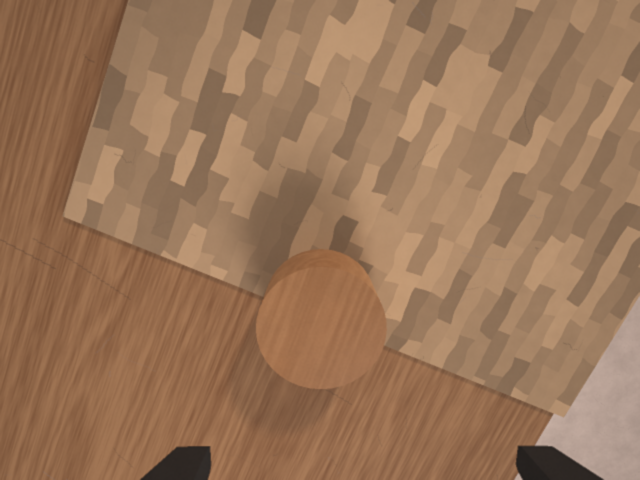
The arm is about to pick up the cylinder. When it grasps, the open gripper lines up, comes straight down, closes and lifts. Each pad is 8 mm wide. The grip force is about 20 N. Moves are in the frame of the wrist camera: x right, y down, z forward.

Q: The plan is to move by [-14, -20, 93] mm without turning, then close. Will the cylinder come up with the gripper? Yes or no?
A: Yes

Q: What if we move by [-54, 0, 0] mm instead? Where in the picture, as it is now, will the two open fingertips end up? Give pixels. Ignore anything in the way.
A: [14, 455] and [321, 454]

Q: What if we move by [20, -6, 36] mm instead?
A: [292, 387] and [523, 386]

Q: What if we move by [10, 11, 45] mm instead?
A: [268, 421] and [485, 420]

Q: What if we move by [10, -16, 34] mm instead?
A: [264, 359] and [498, 359]

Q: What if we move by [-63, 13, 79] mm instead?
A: [124, 392] and [303, 392]

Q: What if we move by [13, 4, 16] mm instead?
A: [266, 441] and [532, 441]
